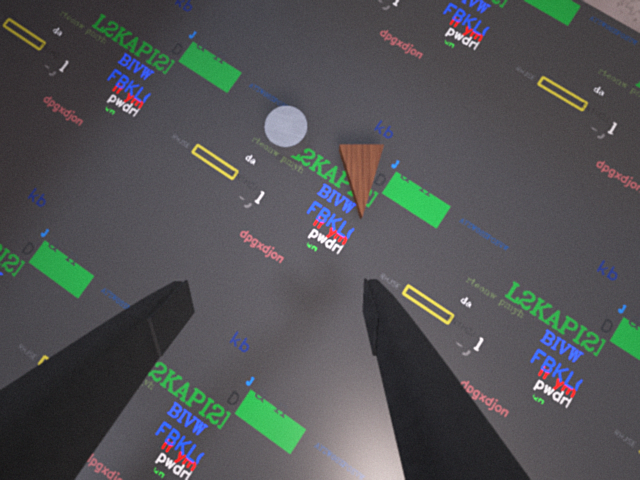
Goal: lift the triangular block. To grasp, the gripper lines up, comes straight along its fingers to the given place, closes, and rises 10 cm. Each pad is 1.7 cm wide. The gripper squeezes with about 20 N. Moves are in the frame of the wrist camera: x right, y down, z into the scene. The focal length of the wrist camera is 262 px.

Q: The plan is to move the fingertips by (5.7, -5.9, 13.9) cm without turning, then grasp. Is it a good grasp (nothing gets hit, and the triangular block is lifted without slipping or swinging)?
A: Yes.

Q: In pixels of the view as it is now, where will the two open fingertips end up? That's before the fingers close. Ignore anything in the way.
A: (320, 205) and (398, 204)

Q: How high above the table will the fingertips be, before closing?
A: 0.8 cm

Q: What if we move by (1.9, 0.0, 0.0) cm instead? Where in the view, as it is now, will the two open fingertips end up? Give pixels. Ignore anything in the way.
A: (235, 296) and (406, 295)

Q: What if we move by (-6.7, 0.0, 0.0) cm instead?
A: (38, 296) and (208, 295)
